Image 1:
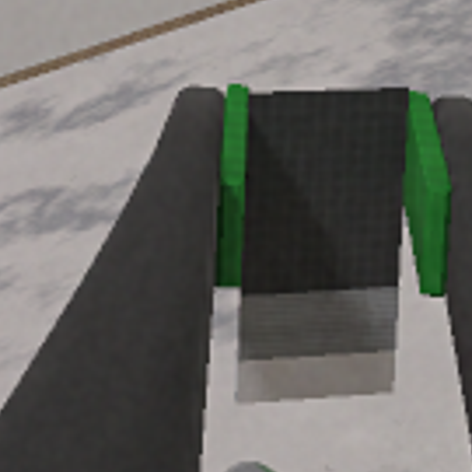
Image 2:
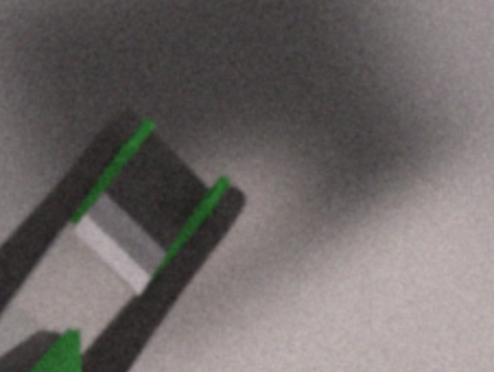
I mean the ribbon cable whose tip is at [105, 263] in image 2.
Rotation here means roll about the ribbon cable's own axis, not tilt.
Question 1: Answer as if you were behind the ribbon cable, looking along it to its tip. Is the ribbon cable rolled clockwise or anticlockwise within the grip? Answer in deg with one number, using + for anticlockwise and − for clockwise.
+13

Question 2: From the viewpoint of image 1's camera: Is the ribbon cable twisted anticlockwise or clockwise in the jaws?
anticlockwise

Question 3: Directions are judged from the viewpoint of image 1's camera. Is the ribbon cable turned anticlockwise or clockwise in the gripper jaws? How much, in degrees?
13° anticlockwise

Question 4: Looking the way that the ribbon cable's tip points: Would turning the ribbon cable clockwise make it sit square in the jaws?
yes
